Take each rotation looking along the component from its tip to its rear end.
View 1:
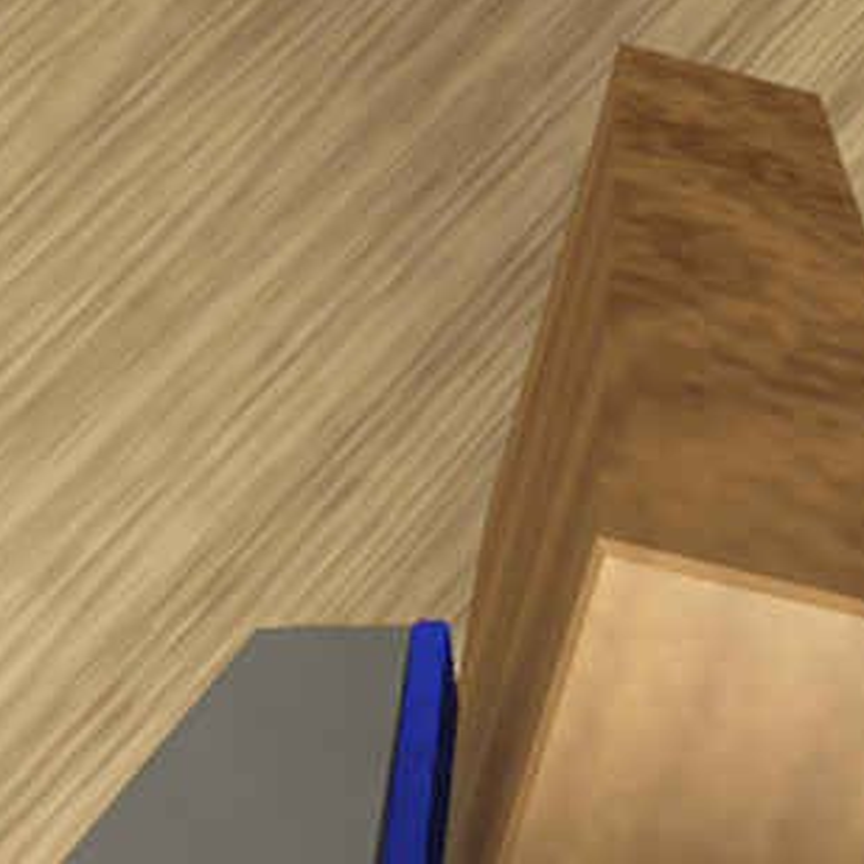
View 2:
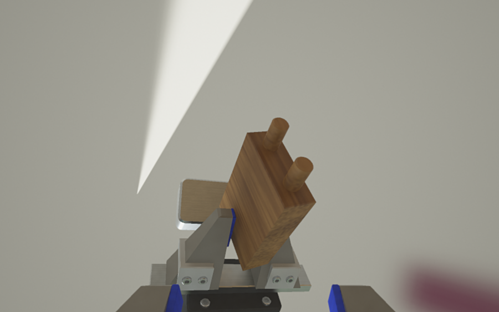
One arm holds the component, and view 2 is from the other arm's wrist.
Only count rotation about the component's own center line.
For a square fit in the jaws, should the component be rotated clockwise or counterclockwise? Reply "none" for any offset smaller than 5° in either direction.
Clockwise
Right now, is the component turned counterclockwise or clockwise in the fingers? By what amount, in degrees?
Counterclockwise, 15°
